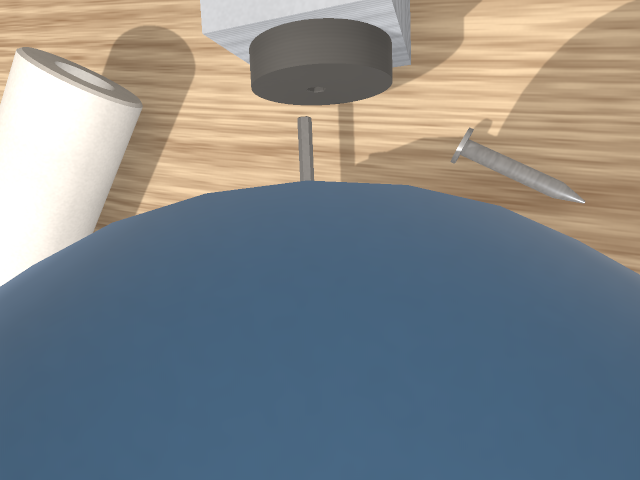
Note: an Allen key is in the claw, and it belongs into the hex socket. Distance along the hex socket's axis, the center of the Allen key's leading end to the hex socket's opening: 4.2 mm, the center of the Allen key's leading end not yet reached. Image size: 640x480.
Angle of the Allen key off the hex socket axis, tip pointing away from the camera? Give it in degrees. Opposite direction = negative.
0
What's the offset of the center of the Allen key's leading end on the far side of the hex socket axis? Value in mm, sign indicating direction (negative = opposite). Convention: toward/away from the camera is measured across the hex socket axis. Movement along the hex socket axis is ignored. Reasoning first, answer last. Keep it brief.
Tip at [304, 117], hex socket at [316, 89]
Gap along the axis ≈ 4.2 mm
Pushed straight in, it lands at [303, 98]
Its miss has a component of 8.2 px further from the camera
Scale that way ≈ 1.25 px/mm
Offset = 8.2 / 1.25 = 6.6 mm
Answer: +6.6
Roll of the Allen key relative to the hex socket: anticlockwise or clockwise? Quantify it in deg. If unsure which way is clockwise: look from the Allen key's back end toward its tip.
Can't tell exactly from this view: probably between 42 degrees clockwise and 9 degrees clockwise. A closer look or another angle would help.
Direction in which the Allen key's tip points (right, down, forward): [-0.04, -0.99, -0.10]
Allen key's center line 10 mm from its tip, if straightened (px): [306, 161]
